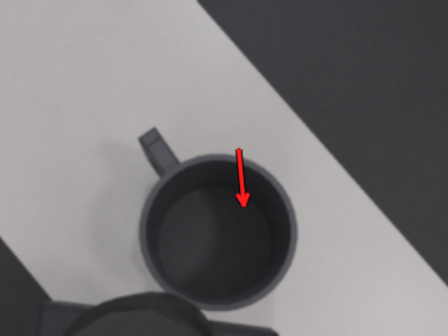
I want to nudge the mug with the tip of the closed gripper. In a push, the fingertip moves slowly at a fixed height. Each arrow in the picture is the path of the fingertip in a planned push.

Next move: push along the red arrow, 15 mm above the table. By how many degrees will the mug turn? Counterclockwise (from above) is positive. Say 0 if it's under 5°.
-13
